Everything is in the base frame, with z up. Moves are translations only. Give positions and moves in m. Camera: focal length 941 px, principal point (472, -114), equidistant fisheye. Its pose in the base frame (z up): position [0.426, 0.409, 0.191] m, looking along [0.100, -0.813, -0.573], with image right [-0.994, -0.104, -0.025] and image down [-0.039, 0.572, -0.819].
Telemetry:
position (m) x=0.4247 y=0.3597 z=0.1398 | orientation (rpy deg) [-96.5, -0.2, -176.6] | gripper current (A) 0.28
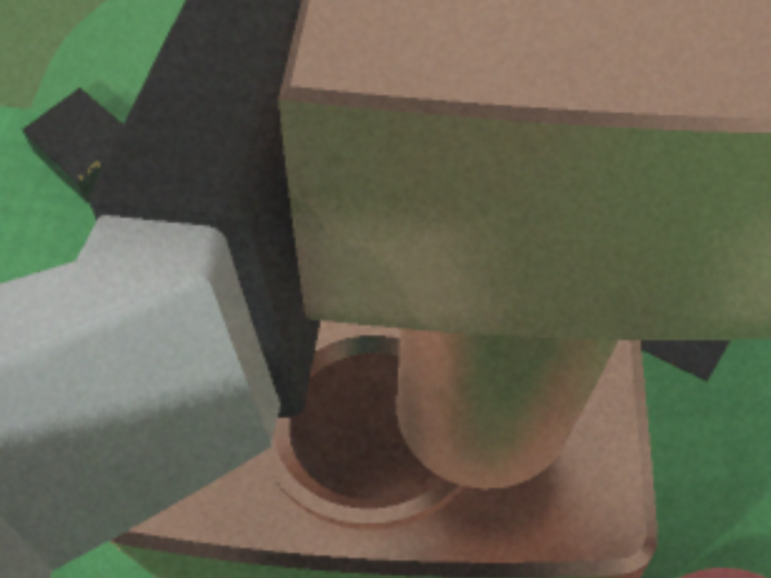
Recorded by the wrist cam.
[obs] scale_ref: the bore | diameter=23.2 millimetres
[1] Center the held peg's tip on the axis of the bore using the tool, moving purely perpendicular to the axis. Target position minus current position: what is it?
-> x=0.0162 y=-0.0012 z=0.0000
